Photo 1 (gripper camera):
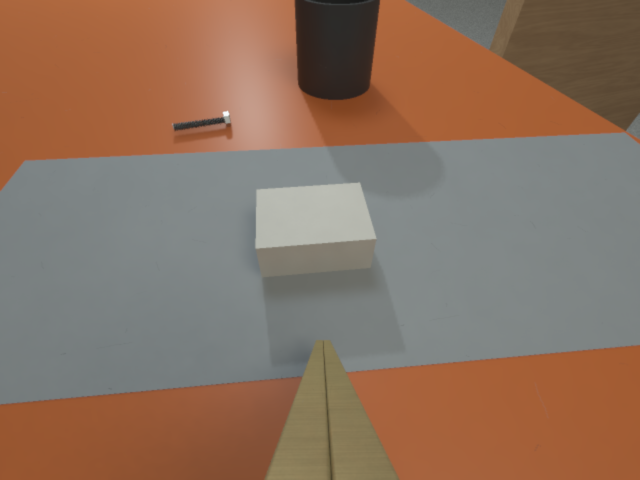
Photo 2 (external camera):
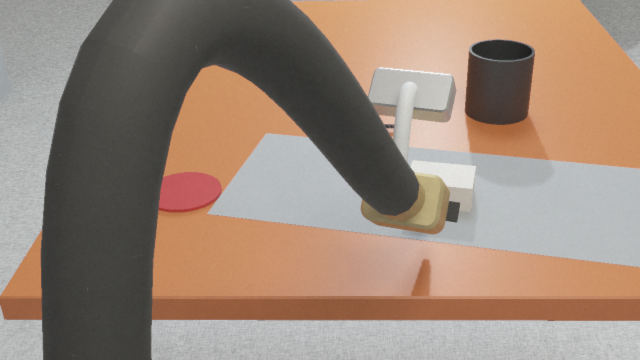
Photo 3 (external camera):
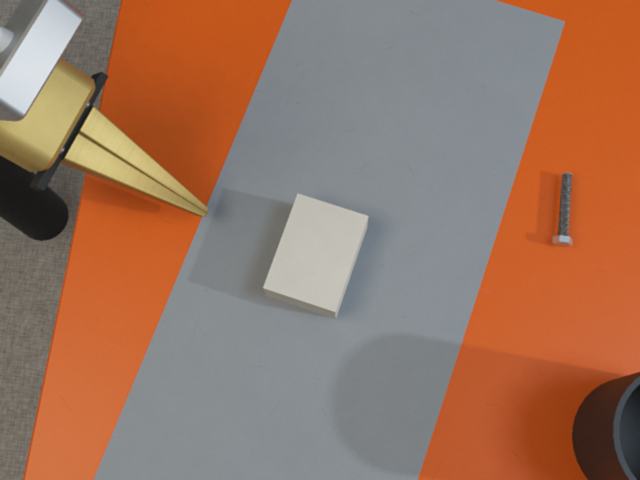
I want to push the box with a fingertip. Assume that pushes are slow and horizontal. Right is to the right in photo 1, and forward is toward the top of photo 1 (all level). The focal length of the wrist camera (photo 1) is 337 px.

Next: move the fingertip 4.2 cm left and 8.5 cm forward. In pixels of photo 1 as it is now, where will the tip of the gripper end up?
(259, 224)

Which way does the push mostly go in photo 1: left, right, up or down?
up

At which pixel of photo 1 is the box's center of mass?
(312, 228)

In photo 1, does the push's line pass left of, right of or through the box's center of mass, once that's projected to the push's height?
Left of it

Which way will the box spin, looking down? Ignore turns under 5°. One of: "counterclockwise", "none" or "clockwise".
clockwise

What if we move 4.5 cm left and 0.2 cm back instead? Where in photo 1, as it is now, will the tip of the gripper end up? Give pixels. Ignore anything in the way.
(233, 351)

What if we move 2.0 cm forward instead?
(322, 310)

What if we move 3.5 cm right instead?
(392, 347)

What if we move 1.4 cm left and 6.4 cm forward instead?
(299, 248)
